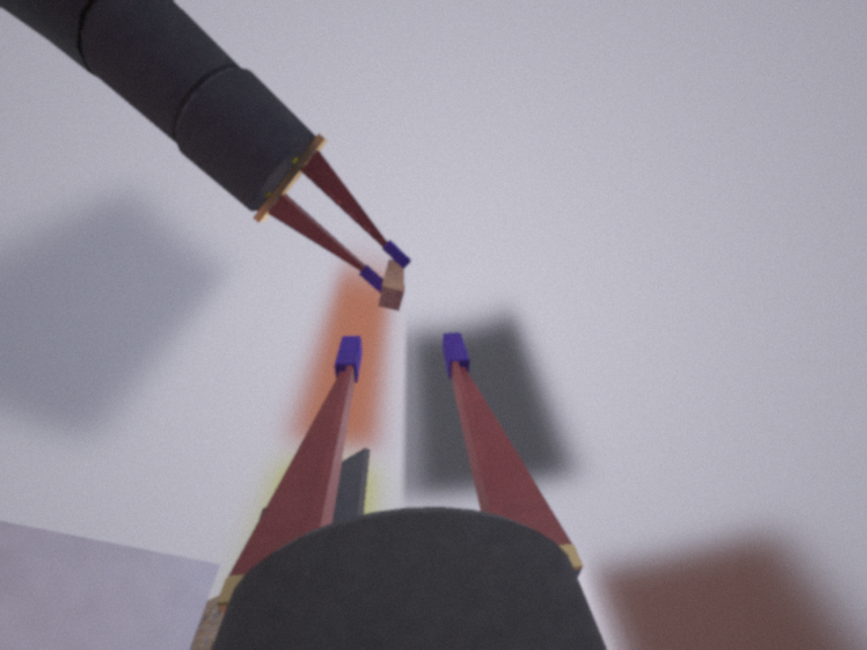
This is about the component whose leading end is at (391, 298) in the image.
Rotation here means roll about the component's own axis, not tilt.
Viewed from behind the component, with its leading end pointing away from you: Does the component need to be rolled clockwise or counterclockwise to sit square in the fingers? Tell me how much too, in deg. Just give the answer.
counterclockwise, 28°
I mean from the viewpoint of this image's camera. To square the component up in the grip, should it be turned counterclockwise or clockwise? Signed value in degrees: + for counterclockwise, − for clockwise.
-28
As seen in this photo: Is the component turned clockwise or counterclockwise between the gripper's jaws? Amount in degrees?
counterclockwise, 28°
